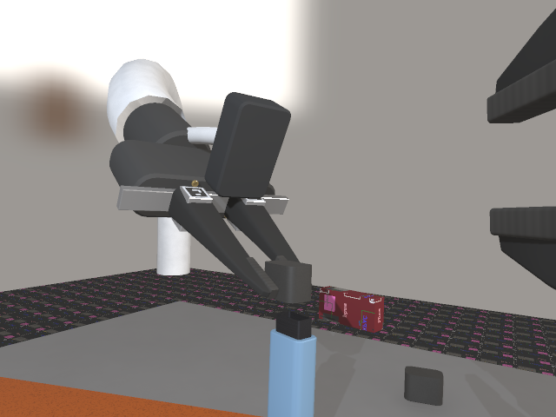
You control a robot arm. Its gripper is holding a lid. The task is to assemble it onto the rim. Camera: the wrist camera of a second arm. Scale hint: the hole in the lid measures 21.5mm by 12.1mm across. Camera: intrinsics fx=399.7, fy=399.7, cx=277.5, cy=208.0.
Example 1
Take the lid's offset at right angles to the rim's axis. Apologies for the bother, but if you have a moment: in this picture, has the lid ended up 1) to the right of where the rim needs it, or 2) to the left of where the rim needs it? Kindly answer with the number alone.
2
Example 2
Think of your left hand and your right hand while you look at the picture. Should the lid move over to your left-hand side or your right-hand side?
It should move over to the right-hand side.
